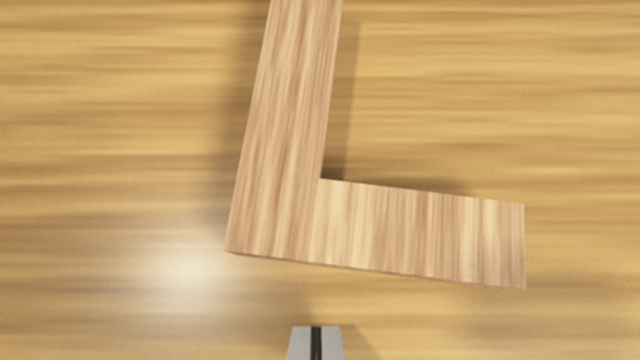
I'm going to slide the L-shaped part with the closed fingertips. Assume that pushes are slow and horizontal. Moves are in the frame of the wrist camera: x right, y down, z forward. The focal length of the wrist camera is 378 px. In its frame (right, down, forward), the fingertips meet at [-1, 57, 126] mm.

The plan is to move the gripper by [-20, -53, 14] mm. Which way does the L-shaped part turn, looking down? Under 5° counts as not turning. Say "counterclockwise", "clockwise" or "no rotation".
clockwise
